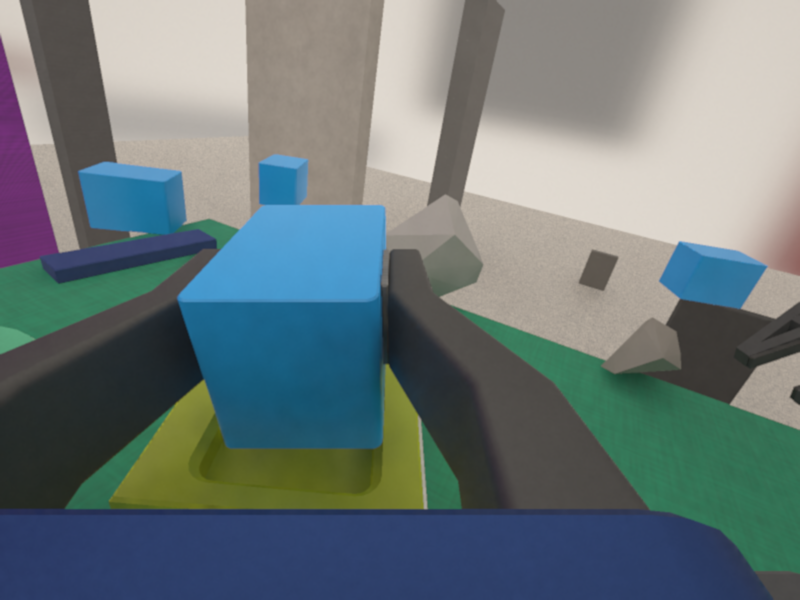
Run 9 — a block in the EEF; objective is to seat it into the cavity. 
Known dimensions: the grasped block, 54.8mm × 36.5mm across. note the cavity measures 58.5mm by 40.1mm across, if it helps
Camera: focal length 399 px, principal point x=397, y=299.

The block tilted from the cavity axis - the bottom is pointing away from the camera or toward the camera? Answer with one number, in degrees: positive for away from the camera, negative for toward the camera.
1

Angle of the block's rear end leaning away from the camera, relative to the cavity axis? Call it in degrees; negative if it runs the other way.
-1

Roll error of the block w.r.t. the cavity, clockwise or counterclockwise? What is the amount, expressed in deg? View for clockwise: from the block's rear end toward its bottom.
0°

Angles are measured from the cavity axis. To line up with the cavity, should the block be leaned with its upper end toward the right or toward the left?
Its upper end should be leaned toward the right.

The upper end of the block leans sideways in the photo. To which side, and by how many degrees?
Left, 9°

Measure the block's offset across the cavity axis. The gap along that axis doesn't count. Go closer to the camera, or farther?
Closer.

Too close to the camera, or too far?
Too far.

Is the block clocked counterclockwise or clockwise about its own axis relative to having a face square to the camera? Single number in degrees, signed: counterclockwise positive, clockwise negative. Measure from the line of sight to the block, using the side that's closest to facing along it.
-14

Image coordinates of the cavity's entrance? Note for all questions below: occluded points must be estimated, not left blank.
x=308, y=392

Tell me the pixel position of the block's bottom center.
x=321, y=369

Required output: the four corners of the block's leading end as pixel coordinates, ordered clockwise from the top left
x=282, y=317, x=387, y=317, x=382, y=449, x=222, y=449

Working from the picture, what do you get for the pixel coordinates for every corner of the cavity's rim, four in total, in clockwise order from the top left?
x=267, y=329, x=381, y=343, x=372, y=489, x=191, y=472

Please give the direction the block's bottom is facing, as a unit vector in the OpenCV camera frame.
[0.00, 0.86, 0.51]

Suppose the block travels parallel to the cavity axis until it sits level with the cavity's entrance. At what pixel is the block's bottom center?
x=320, y=387
